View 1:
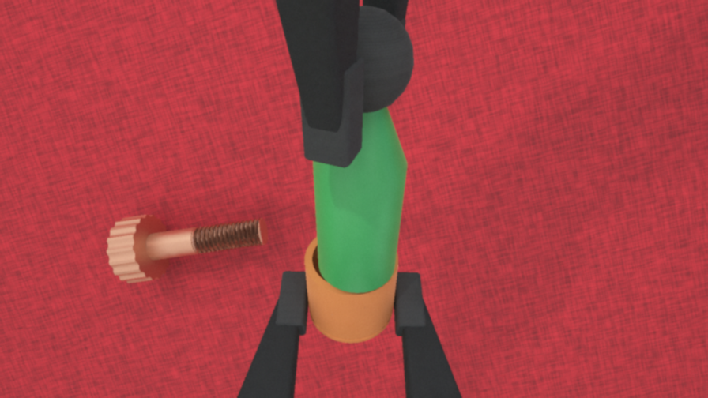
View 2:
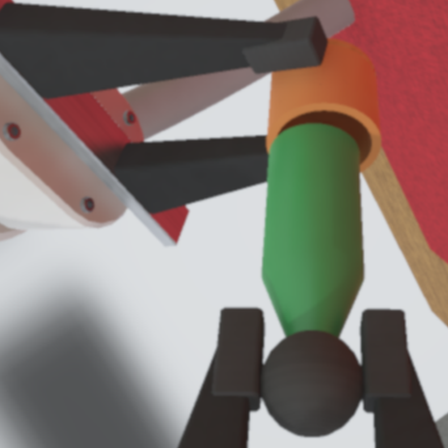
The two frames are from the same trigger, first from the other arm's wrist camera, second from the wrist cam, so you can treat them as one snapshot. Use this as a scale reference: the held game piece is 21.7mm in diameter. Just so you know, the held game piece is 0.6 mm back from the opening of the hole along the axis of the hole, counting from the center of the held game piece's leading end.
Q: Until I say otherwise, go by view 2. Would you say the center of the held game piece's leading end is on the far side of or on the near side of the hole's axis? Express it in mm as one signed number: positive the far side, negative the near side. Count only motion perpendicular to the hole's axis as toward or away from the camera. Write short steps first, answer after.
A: View 2: leading end at (314, 154), hole at (323, 145)
View 1: leading end at (356, 263), hole at (351, 257)
Let g be the gap along the axis, d the offset away from view 2's camera, and s the offset to the right in view 2
s ≈ -2.3 mm
In view 2 it looks 2.1 mm out along the axis: 0.73 g + 0.69 d + 0.01 s = 2.1
In view 1 it looks 1.5 mm across the axis (right is positive): 0.94 d + 0.34 s = 1.5
Solving: g = 0.6 mm, d = 2.4 mm
So: 2.4
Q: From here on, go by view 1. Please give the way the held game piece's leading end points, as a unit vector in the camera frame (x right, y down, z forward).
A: [-0.02, 0.78, 0.62]
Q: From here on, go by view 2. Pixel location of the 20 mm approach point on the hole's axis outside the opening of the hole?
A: (323, 212)
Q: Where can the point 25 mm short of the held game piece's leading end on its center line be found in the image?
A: (313, 239)
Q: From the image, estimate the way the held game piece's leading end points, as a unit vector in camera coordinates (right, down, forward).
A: [0.01, -0.80, 0.60]
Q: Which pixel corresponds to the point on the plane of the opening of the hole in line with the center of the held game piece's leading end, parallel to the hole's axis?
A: (314, 152)
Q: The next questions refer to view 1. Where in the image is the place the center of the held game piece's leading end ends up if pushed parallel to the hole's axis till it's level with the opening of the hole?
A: (356, 264)
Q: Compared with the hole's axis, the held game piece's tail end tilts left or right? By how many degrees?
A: 0°
